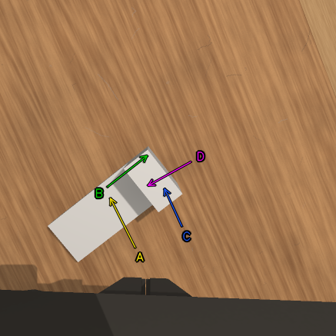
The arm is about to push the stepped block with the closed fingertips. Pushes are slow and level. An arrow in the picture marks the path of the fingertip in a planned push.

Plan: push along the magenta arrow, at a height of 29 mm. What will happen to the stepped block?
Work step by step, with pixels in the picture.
The push goes from [190, 161] to [148, 185].
In the picture, it goes mostly left.
The center of mass is at [127, 194].
The push's line passes through the center of mass.
Pushing left, through the center of mass, slides it with almost no turn.
Answer: It slides along with almost no turn.
